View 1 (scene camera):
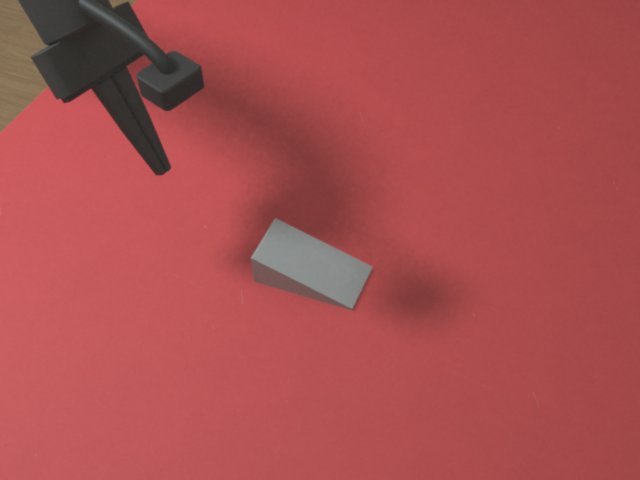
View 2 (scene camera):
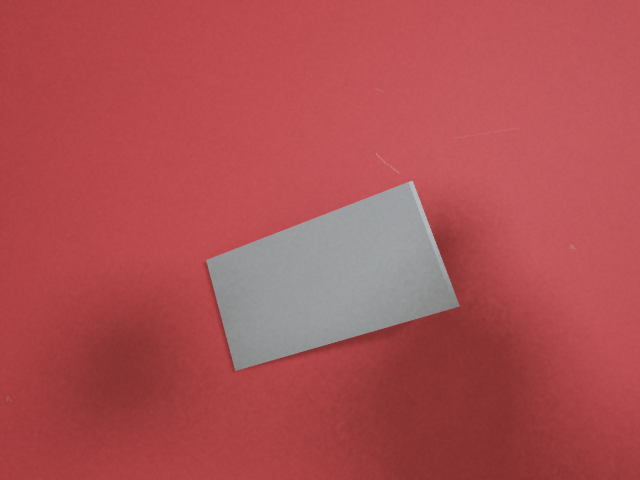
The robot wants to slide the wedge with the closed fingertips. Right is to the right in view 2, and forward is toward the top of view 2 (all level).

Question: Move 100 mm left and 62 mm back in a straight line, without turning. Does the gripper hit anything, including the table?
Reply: No.
